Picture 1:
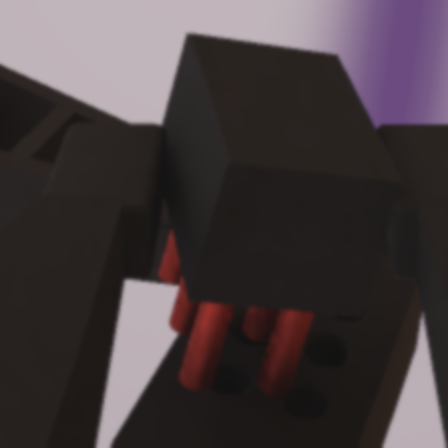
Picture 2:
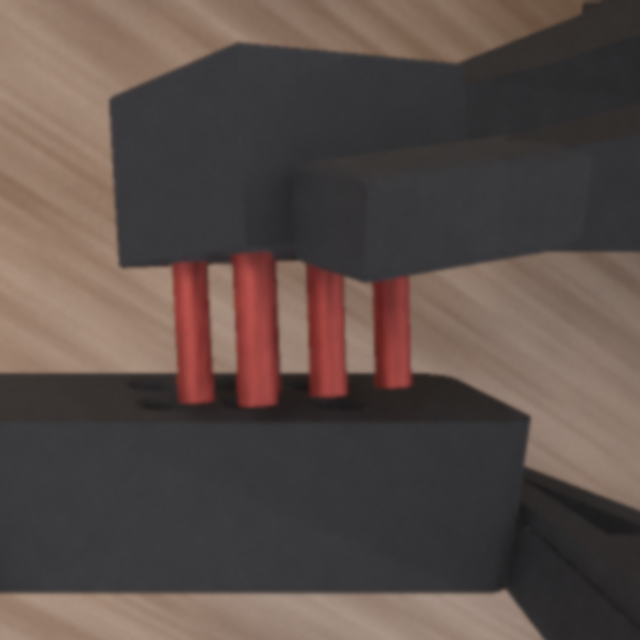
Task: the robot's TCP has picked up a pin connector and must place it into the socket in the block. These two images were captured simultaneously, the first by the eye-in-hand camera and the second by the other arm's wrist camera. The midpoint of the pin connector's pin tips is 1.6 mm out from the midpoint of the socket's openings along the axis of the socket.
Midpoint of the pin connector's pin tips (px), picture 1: (220, 328)
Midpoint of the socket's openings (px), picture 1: (290, 338)
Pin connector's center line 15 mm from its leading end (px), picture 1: (257, 206)
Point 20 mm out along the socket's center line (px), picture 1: (309, 174)
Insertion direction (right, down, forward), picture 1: [-0.09, 0.94, 0.33]
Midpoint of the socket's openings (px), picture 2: (241, 394)
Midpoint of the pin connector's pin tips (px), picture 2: (295, 393)
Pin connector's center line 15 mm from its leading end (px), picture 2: (288, 222)
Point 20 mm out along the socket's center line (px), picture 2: (254, 178)
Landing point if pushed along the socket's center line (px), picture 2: (293, 410)
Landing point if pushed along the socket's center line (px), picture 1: (219, 341)
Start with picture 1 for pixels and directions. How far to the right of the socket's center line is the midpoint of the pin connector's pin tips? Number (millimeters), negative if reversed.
-7.3
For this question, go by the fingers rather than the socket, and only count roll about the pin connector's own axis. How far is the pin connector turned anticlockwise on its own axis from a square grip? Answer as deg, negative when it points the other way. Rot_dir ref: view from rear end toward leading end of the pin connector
12
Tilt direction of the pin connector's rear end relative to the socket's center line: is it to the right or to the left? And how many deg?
Right, 10°
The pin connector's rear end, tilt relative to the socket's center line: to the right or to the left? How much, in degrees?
Right, 10°
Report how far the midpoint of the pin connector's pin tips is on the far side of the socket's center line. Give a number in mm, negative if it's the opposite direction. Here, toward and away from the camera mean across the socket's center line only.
-1.6
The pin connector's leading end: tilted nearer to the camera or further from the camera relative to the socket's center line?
Nearer
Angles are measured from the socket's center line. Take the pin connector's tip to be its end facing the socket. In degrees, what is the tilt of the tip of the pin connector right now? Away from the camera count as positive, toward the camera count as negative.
-2°
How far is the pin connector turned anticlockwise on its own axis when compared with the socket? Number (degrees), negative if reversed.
30
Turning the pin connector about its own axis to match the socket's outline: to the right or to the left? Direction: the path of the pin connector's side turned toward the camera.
Left
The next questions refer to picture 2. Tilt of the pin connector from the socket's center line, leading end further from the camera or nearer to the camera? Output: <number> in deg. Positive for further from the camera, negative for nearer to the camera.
-8
